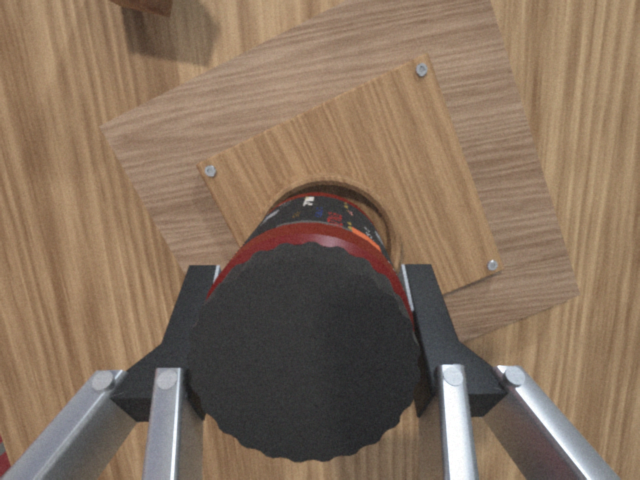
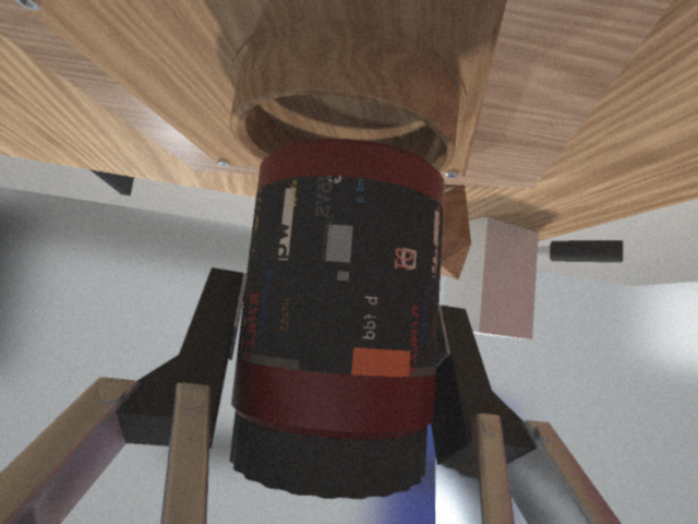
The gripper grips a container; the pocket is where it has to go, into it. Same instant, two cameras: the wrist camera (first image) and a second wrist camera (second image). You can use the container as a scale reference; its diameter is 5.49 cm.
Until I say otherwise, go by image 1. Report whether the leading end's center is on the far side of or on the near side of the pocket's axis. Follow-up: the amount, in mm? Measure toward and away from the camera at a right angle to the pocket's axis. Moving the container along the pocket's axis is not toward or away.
0.1 mm to the near side
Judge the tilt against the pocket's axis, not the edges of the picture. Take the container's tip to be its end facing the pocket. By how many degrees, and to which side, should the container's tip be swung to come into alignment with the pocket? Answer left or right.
2 degrees, left
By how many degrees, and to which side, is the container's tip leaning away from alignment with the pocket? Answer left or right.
2 degrees, right
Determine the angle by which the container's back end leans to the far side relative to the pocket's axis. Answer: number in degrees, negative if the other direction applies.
1
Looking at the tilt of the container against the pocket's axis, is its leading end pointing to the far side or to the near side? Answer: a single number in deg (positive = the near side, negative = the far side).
1
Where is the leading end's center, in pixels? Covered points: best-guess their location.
[317, 255]
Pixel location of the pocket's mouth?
[326, 251]
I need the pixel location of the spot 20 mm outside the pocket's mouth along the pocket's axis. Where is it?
[327, 265]
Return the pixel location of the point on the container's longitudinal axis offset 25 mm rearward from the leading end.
[314, 277]
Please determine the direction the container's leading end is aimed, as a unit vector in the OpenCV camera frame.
[0.03, -0.27, 0.96]
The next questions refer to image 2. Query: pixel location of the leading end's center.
[352, 176]
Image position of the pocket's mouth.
[341, 151]
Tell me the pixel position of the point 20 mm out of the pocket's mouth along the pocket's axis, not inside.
[333, 215]
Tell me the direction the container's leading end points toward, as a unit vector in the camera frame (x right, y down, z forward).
[0.08, -0.98, 0.15]
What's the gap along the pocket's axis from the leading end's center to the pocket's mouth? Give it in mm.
7.1 mm
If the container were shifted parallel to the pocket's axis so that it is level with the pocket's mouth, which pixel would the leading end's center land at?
[354, 154]
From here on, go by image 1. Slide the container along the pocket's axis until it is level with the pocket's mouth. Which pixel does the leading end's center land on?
[317, 251]
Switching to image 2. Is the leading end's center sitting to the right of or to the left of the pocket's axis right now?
right
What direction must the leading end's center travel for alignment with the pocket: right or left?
left
